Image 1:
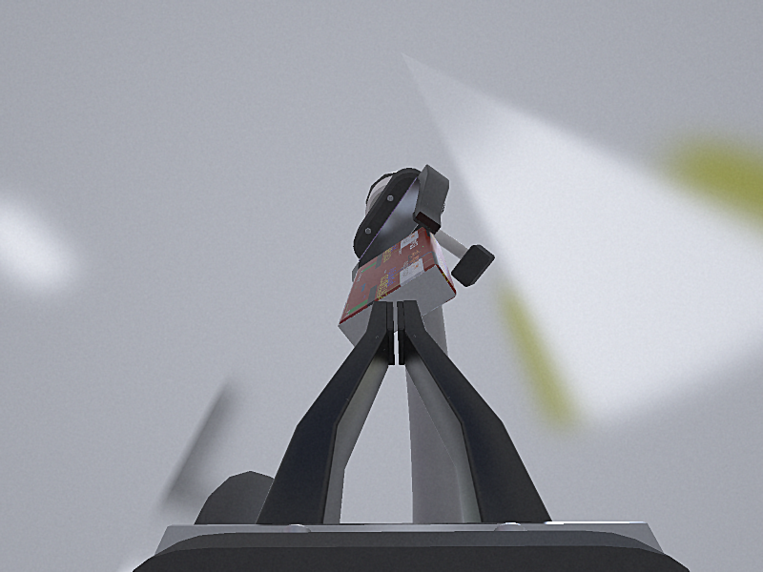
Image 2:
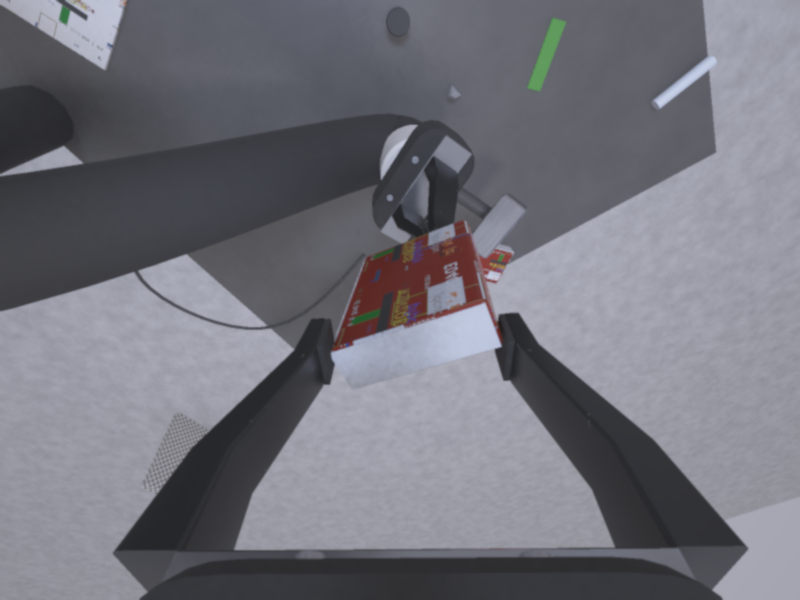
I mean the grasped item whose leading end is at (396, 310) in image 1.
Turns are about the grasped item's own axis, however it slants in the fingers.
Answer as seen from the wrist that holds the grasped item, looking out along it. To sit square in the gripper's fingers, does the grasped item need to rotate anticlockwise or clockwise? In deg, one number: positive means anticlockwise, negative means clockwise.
-21
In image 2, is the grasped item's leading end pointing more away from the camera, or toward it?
Away
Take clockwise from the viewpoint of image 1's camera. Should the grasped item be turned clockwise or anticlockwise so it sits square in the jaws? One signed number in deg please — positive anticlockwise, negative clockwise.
+21
